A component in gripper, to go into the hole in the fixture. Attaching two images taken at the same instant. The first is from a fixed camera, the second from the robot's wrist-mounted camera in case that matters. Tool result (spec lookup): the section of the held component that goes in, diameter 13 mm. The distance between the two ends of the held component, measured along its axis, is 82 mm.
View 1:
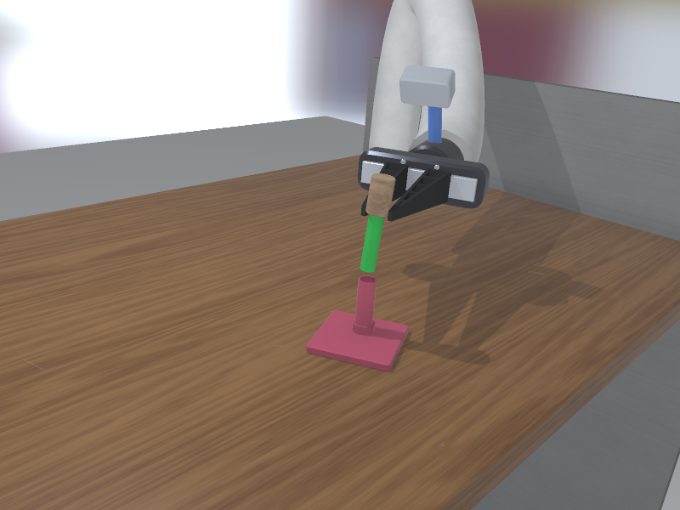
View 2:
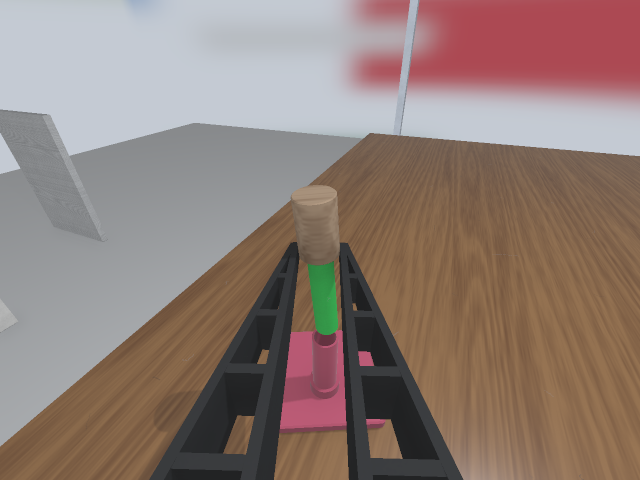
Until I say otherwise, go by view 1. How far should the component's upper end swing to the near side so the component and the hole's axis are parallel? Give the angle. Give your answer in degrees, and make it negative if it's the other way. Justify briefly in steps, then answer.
If it were straight, the component would be seen about 67° from end-on
It's seen about 66° from end-on
Its upper end leans 67 - 66 = 1° to the near side, so its tip points to the far side
Final answer: -1
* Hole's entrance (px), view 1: (367, 279)
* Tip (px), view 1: (367, 269)
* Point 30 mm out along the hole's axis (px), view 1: (370, 246)
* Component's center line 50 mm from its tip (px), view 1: (377, 214)
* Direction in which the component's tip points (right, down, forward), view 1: [-0.14, 0.91, 0.39]
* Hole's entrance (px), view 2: (325, 336)
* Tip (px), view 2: (326, 325)
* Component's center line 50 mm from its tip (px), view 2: (319, 255)
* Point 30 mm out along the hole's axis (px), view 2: (325, 299)
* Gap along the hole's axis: 9.5 mm
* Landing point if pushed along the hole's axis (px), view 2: (326, 336)
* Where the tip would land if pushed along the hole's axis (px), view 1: (366, 279)

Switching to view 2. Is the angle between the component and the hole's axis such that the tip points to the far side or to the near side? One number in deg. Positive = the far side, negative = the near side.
1
